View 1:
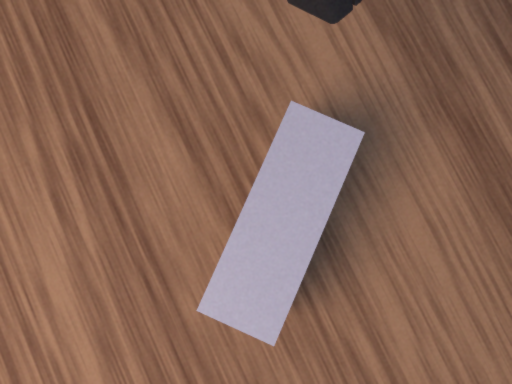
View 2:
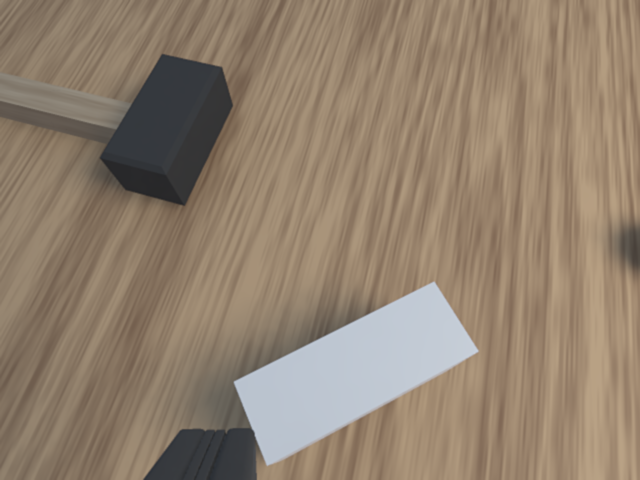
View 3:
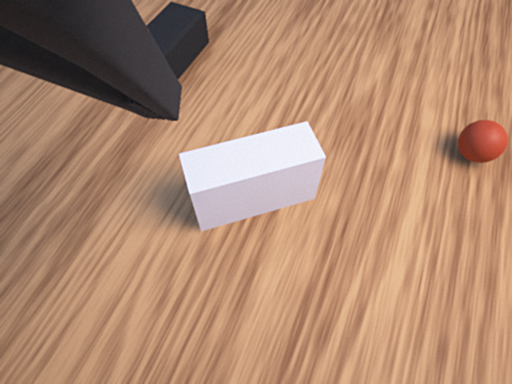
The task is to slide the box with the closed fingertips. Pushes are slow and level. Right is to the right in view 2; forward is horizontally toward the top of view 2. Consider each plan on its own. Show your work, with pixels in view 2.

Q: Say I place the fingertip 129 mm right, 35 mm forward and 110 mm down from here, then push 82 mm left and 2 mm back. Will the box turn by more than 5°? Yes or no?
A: Center of mass: (353, 376)
Path: (548, 372) to (374, 376)
The line of the push goes through the center of mass.
The fingertip meets that side 65° from head-on, so it slides along it, and the force ends up right of the center of mass.
That turns it counterclockwise.
Answer: Yes

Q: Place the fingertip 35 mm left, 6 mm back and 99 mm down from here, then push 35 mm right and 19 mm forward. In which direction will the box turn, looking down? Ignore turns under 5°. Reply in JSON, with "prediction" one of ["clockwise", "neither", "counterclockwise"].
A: Center of mass: (353, 376)
Path: (188, 470) to (272, 421)
The line of the push goes through the center of mass.
That leaves almost no lever to turn it.
Answer: {"prediction": "neither"}

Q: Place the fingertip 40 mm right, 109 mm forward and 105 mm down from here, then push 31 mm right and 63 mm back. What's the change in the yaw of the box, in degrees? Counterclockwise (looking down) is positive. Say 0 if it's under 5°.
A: Center of mass: (353, 376)
Path: (356, 230) to (425, 347)
Looking along the push, its line passes 36 mm left of the center of mass.
Pushing on the left turns it clockwise.
Answer: -47
